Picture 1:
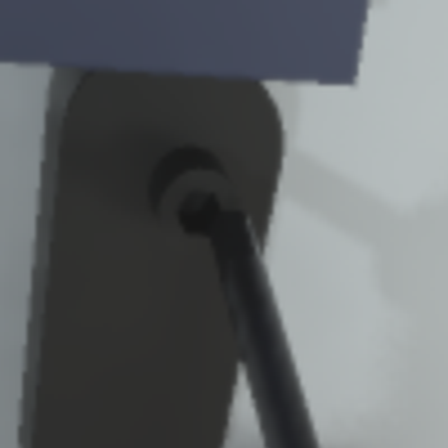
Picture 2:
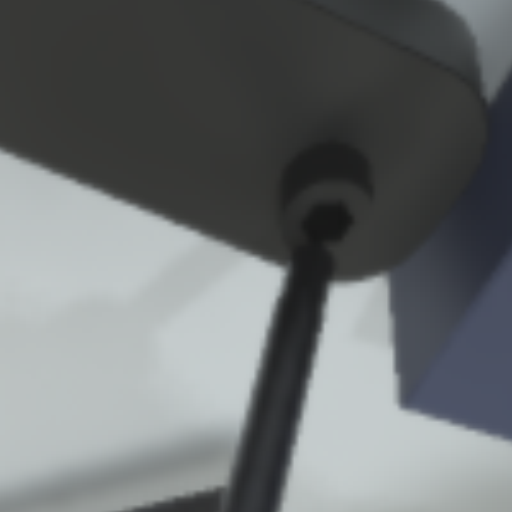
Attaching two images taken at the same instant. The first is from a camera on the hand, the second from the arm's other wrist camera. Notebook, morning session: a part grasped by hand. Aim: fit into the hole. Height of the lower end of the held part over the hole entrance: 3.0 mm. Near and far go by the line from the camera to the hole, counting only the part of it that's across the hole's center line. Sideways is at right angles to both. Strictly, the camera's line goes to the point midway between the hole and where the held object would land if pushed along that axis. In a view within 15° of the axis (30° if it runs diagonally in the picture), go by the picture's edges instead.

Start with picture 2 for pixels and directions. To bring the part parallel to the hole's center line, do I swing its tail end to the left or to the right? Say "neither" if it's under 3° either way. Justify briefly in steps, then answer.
Tip at (311, 262)
30 mm back along its center line: (273, 418)
If it were straight, that would be at (319, 438)
The difference has a component of 45.3 px to the left
At about 9.36 px/mm, that's 45.3 / 9.36 = 4.8 mm
Its tail end leans asin(4.8 / 30) = 9° that way, so its tip points to the right
Answer: Right

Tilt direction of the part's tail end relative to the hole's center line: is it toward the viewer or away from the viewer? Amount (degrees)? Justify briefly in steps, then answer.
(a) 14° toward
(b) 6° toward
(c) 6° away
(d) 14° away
Tip at (311, 262)
30 mm back along its center line: (273, 418)
If it were straight, that would be at (319, 438)
The difference has a component of 23.0 px toward the viewer
At about 6.99 px/mm, that's 23.0 / 6.99 = 3.3 mm
Its tail end leans asin(3.3 / 30) = 6° that way, so its tip points away from the viewer
Answer: b

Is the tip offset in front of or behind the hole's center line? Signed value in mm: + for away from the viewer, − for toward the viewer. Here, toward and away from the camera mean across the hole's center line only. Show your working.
Picture 2: tip at (311, 262), hole at (327, 223)
Picture 1: tip at (230, 227), hole at (199, 213)
Let g be the gap along the axis, d the offset away from picture 2's camera, and s the offset to the right in picture 2
s ≈ -2.1 mm
In picture 2 it looks 4.0 mm out along the axis: 0.59 g + 0.81 d + 0.01 s = 4.0
In picture 1 it looks 2.8 mm across the axis (right is positive): 1.0 d + 0.02 s = 2.8
Solving: g = 2.9 mm, d = 2.8 mm
Answer: 2.8
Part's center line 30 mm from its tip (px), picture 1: (274, 383)
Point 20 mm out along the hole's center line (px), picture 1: (232, 283)
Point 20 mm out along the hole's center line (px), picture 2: (333, 335)
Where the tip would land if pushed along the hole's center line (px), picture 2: (310, 246)
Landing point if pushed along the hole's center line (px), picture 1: (225, 217)

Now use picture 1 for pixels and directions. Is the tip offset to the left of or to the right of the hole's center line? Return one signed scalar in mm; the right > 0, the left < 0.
2.7
